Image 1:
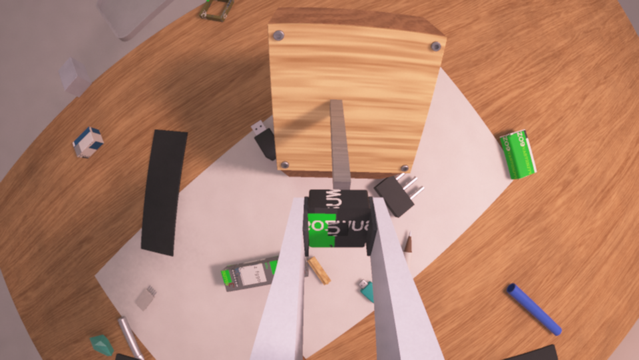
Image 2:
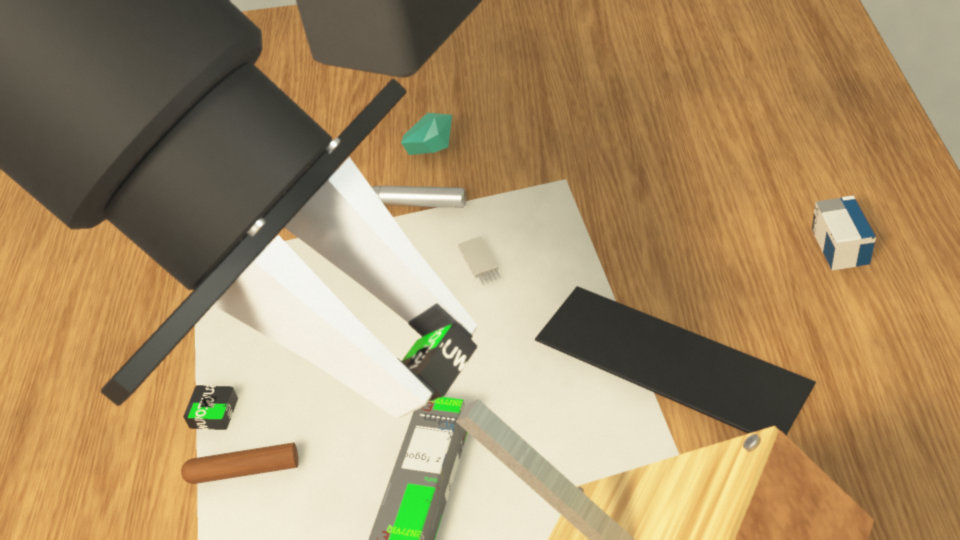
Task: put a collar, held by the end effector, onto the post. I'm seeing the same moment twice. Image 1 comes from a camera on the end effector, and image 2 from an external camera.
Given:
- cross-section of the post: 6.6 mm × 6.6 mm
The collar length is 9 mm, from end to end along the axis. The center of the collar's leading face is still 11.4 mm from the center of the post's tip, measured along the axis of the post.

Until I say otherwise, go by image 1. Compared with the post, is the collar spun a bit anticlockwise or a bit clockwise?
anticlockwise
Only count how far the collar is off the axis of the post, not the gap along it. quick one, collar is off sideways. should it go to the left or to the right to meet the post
to the right
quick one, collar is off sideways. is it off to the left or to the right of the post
to the left
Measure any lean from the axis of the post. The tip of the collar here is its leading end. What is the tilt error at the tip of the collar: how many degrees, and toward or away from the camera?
6° away from the camera
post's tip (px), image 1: [341, 187]
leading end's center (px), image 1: [337, 210]
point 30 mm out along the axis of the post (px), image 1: [346, 254]
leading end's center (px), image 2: [441, 378]
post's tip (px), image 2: [467, 410]
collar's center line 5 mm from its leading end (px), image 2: [429, 366]
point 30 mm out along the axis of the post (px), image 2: [388, 339]
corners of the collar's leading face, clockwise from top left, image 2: [438, 361], [479, 345], [444, 397], [403, 411]
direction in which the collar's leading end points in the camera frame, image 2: [0.65, 0.71, 0.25]
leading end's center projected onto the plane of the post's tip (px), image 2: [470, 404]
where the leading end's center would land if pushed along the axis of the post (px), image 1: [336, 187]
